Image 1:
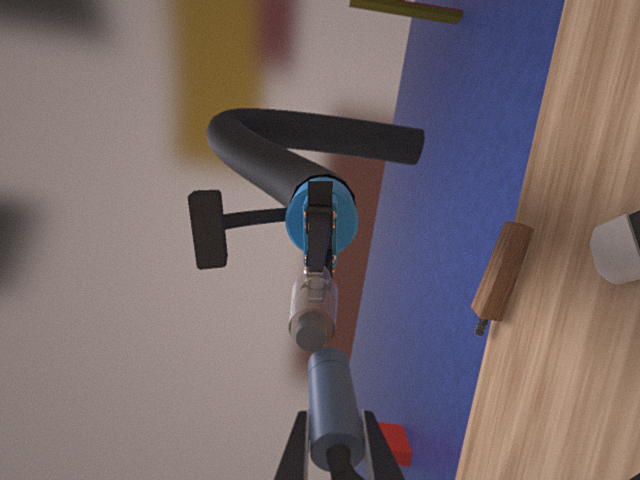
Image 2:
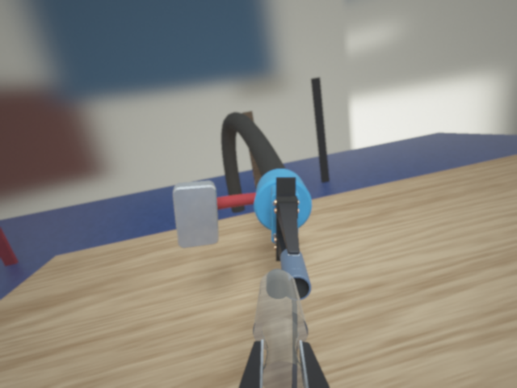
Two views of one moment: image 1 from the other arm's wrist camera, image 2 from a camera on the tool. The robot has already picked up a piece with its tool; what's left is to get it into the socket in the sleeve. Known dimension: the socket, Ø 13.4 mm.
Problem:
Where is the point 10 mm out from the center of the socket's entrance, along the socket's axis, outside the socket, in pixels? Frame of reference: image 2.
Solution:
(299, 300)
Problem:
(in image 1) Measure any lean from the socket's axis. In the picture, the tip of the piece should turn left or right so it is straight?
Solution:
right
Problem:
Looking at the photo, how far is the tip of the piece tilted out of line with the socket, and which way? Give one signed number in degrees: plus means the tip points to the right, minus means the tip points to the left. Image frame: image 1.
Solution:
-4.7°
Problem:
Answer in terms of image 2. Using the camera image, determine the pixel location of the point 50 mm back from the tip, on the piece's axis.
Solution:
(282, 368)
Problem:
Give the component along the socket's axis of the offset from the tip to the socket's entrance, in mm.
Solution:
0.6 mm
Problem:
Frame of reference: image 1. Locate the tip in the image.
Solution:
(310, 338)
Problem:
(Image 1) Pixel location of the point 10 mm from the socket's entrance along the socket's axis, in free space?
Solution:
(326, 346)
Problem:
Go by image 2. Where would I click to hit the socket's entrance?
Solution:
(297, 288)
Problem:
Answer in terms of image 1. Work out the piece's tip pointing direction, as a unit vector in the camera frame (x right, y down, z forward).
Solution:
[-0.03, 0.30, -0.95]
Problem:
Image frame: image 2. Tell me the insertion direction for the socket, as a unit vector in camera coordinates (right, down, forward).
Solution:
[0.04, -0.19, 0.98]
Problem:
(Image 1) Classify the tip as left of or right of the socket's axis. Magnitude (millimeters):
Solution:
left, 6.0 mm
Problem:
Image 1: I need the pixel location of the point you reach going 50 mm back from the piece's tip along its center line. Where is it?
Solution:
(316, 279)
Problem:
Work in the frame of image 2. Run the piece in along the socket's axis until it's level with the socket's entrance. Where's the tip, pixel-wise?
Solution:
(277, 277)
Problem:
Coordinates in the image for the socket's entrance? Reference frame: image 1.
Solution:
(328, 363)
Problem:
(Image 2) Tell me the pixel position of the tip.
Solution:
(277, 277)
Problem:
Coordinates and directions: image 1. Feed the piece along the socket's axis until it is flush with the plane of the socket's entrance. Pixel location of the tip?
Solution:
(310, 339)
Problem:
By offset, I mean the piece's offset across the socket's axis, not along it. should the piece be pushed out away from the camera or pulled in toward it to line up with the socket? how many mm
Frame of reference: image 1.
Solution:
pushed out away from the camera, 11.6 mm
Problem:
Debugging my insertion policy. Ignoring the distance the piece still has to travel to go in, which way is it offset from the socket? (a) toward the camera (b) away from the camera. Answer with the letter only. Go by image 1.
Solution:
a
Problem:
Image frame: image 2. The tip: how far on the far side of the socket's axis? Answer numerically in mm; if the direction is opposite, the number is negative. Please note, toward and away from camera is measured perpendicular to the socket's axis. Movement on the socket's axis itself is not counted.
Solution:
-8.1
